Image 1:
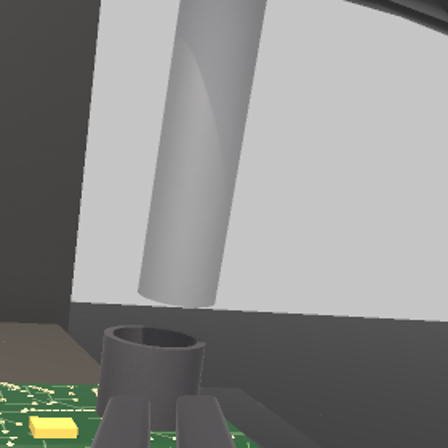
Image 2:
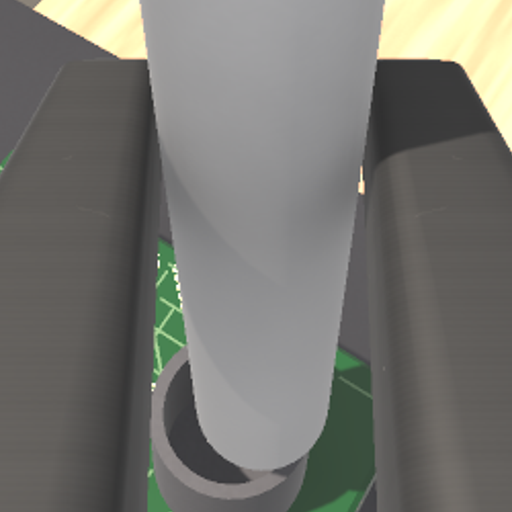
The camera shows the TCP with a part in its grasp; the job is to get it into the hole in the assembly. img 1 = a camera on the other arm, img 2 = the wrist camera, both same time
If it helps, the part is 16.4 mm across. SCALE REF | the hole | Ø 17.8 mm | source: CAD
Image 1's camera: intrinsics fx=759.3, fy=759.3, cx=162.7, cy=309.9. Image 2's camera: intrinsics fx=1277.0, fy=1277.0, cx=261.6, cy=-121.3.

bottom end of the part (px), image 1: (176, 296)
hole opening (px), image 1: (154, 336)
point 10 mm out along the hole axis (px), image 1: (160, 289)
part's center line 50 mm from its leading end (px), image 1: (215, 47)
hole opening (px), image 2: (232, 411)
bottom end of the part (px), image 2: (262, 399)
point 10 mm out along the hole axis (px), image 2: (233, 382)
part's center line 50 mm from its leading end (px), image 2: (262, 238)
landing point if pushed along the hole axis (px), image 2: (259, 424)
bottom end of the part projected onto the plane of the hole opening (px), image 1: (171, 337)
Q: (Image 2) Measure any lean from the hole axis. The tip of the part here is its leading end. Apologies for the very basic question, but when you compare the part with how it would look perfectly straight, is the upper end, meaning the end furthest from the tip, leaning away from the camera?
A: No
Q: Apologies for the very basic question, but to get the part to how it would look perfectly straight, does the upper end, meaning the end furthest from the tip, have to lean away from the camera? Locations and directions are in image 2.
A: Yes
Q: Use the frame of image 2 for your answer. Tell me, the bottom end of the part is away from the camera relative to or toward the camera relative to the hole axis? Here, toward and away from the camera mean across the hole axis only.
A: toward
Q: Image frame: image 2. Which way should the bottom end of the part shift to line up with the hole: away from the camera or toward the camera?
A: away
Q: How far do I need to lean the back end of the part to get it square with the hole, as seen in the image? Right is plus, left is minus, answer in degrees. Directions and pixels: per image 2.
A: 2°
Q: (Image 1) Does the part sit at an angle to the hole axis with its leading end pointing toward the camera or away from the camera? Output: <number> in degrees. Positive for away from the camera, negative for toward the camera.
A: 4
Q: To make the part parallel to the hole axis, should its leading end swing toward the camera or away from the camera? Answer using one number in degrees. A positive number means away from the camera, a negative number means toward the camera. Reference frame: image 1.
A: -4
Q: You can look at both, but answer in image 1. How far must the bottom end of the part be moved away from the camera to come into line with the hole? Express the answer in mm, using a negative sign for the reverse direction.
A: -1.9
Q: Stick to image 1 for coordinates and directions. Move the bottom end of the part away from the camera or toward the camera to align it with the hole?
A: toward
